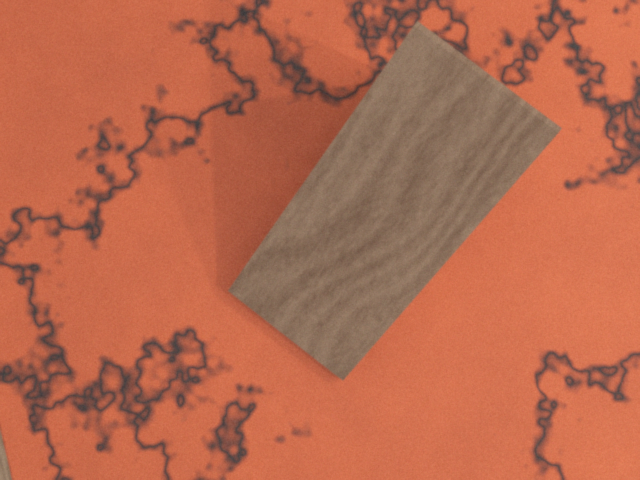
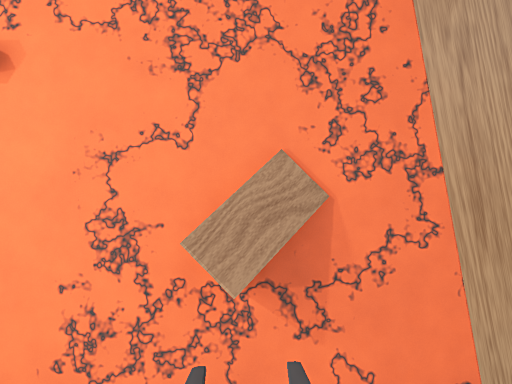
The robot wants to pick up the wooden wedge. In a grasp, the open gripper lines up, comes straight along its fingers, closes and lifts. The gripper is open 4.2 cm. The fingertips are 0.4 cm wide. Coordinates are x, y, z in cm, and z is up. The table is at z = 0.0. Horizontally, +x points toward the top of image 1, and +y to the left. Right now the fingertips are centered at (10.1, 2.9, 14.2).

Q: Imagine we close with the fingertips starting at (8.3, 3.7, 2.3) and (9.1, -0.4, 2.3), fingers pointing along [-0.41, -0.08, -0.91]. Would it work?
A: No.
